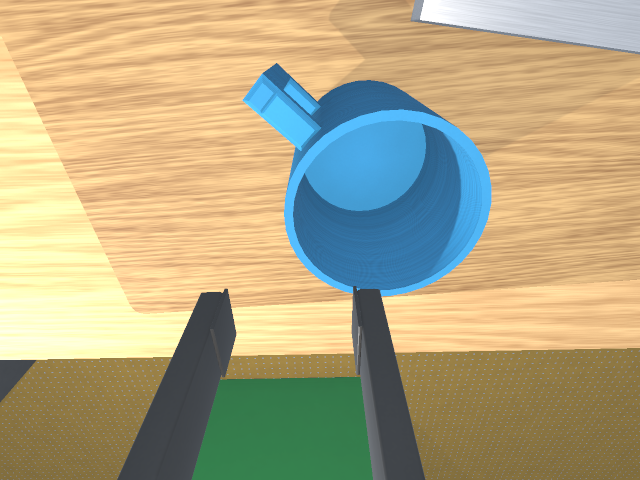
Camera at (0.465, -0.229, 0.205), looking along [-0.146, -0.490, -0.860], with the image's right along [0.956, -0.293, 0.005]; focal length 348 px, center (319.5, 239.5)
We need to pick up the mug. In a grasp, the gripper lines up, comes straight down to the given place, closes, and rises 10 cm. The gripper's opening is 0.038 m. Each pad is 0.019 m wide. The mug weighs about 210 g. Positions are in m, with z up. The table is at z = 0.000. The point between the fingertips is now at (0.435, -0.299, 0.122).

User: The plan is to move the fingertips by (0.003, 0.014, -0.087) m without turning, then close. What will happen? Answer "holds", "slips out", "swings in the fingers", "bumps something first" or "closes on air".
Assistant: holds

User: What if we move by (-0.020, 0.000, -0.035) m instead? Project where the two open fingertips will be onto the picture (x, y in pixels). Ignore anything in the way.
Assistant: (205, 264) and (297, 262)

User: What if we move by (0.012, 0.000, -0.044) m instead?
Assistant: (281, 233) and (371, 231)

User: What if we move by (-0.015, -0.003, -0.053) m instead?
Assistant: (230, 245) and (313, 243)

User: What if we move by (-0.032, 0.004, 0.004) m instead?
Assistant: (130, 335) and (251, 332)

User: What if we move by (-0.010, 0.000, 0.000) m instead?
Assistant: (205, 318) and (323, 316)

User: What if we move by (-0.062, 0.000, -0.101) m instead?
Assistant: (171, 218) and (235, 216)

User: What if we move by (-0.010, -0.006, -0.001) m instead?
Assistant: (213, 329) and (326, 327)

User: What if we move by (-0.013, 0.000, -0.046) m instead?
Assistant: (227, 245) and (314, 244)
